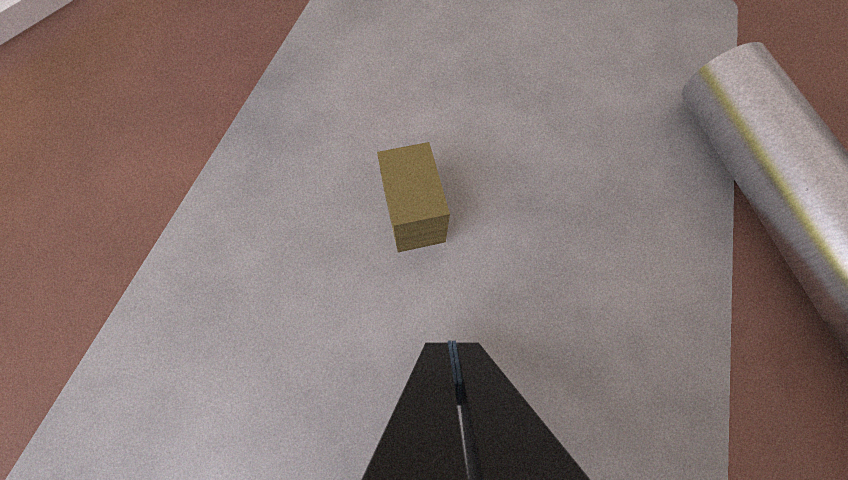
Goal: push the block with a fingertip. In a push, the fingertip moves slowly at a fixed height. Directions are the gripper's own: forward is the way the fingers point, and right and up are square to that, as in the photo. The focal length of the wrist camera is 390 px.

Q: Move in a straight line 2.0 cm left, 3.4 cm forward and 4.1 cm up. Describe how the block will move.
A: It slides, and turns clockwise by about 20° (seen from above).

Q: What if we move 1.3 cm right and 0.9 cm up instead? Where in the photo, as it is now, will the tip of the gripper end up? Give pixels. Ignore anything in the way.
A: (491, 326)

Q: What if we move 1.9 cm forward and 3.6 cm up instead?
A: (450, 231)

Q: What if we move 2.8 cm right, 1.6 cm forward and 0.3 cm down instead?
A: (522, 333)

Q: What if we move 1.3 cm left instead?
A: (412, 350)

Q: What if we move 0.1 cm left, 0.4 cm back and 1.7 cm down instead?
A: (448, 400)

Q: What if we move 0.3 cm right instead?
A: (459, 350)
